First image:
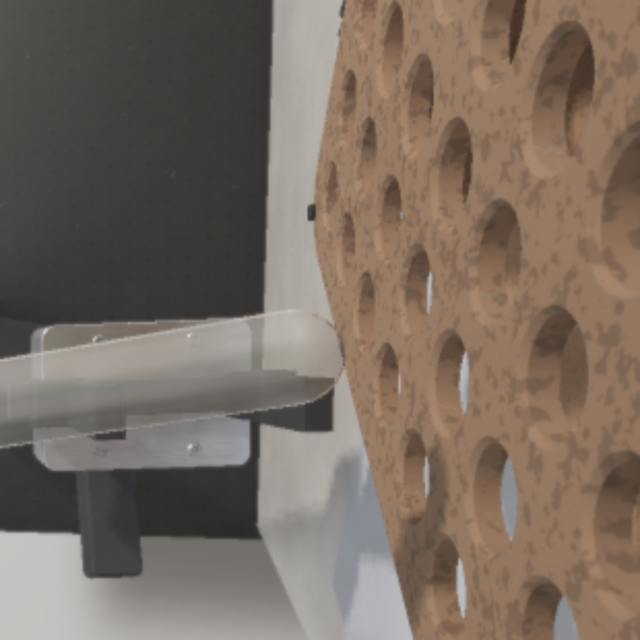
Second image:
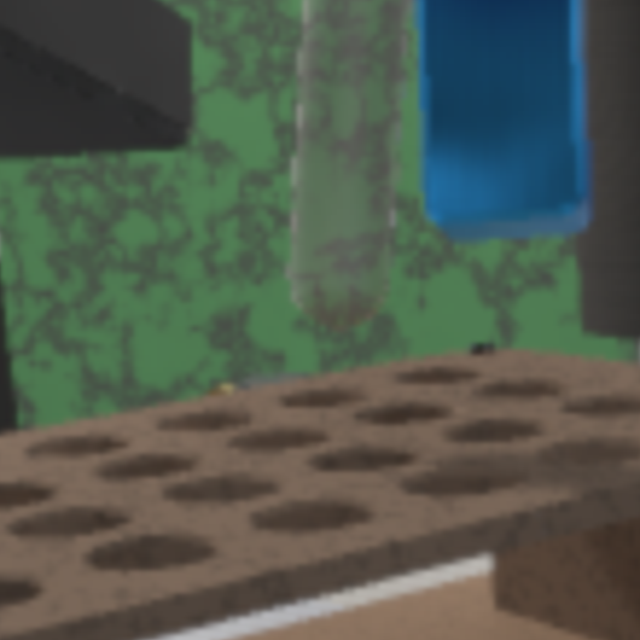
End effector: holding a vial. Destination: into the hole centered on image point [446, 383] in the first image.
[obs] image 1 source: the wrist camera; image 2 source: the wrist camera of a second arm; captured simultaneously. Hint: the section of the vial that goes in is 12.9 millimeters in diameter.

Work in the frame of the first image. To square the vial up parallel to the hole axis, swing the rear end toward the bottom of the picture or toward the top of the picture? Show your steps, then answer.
Leading end at [342, 349]
30 mm back along its center line: [112, 386]
If it were straight, that would be at [110, 355]
The difference has a component of 30.4 px toward the bottom of the picture
At about 7.05 px/mm, that's 30.4 / 7.05 = 4.3 mm
Its rear end leans asin(4.3 / 30) = 8° that way, so its leading end points toward the top of the picture
Answer: up

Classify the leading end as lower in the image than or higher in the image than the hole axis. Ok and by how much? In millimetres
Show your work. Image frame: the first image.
Leading end at [342, 349], hole at [446, 383]
Gap along the axis ≈ 15.3 mm
Pushed straight in, it lands at [474, 346]
Its miss has a component of 36.8 px toward the top of the picture
Scale that way ≈ 7.53 px/mm
Offset = 36.8 / 7.53 = 4.9 mm
Answer: higher, 4.9 mm

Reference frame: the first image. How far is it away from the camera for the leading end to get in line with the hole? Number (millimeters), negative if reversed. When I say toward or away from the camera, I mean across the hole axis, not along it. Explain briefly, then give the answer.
The first image: leading end at [342, 349], hole at [446, 383]
The second image: leading end at [336, 326], hole at [366, 458]
Let g be the gap along the axis, d the offset away from the first image's camera, and s the offset downward in the first image
s ≈ -4.9 mm
In the first image it looks 11.6 mm out along the axis: 0.95 g + 0.31 d + 0.01 s = 11.6
In the second image it looks 17.0 mm out along the axis: 0.98 g - 0.2 d - 0.05 s = 17.0
Solving: g = 15.2 mm, d = -9.1 mm
Answer: 9.1
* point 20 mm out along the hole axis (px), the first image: [290, 386]
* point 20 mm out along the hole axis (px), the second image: [354, 297]
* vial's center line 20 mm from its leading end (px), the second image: [346, 167]
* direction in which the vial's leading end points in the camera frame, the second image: [-0.06, 0.96, 0.27]
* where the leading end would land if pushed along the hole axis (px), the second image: [346, 443]
